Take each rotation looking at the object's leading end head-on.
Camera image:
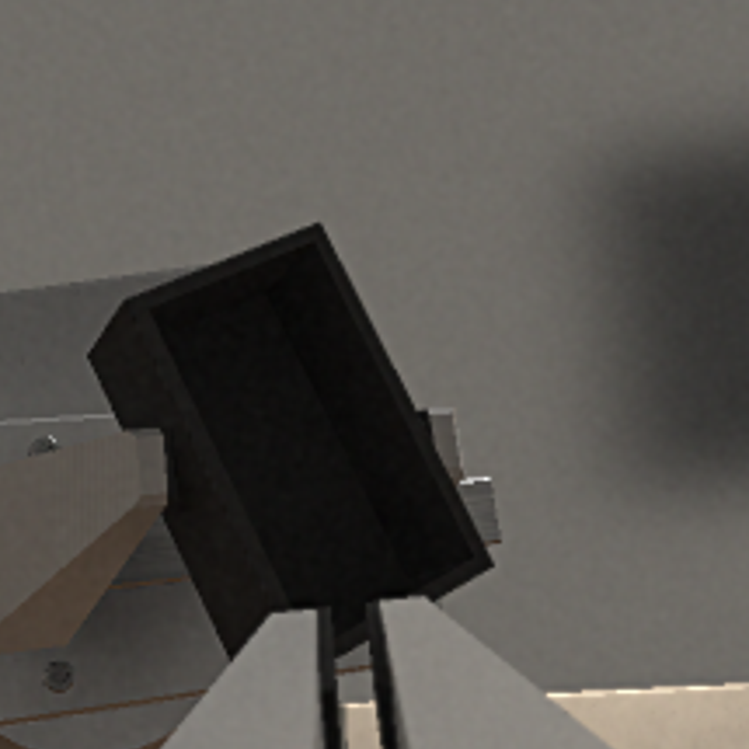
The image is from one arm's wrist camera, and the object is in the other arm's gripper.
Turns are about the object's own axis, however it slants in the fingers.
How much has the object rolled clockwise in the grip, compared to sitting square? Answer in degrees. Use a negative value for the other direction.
-20

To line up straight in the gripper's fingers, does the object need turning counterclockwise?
No
